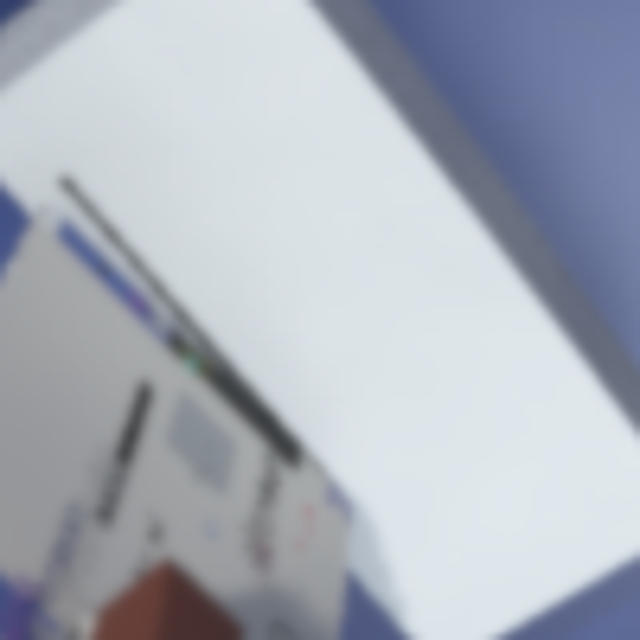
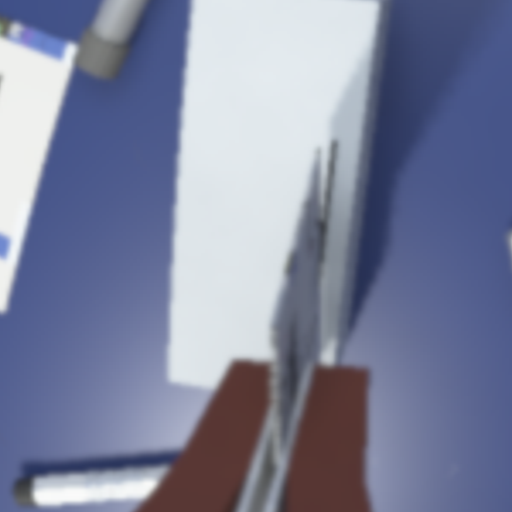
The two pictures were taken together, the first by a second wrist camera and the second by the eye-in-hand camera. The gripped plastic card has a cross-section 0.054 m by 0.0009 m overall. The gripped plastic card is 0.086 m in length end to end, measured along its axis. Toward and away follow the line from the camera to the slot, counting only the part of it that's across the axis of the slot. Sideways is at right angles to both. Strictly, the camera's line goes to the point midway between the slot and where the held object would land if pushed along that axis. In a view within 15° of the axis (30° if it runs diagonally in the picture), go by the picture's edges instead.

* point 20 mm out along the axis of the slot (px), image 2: (307, 283)
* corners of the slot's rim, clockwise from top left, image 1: (60, 186), (70, 178), (338, 483), (328, 490)

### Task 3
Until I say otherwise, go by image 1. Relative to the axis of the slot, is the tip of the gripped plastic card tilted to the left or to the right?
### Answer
right

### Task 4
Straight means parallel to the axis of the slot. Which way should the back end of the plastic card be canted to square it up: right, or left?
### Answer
It should be canted right.
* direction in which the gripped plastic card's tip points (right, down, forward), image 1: [0.07, -0.54, 0.84]
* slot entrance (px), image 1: (205, 341)
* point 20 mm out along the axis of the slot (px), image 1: (199, 425)
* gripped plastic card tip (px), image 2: (318, 259)

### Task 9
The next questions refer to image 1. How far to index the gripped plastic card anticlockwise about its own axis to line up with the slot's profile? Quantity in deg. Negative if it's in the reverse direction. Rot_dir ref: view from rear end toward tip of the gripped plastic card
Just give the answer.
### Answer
-5

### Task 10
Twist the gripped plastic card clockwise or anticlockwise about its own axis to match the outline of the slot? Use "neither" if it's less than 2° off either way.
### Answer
clockwise
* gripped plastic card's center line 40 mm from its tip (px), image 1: (149, 546)
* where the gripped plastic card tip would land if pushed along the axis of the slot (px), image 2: (321, 254)
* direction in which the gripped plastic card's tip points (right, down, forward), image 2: [-0.03, -0.43, 0.90]
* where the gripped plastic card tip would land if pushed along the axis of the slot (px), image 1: (205, 341)
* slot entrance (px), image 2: (321, 254)
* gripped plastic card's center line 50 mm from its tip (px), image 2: (299, 367)
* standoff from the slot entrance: 4.2 mm
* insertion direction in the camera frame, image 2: [0.04, -0.36, 0.93]
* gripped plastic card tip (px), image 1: (203, 358)

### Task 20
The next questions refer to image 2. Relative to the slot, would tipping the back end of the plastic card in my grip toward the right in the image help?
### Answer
No

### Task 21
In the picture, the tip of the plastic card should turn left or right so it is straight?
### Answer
right
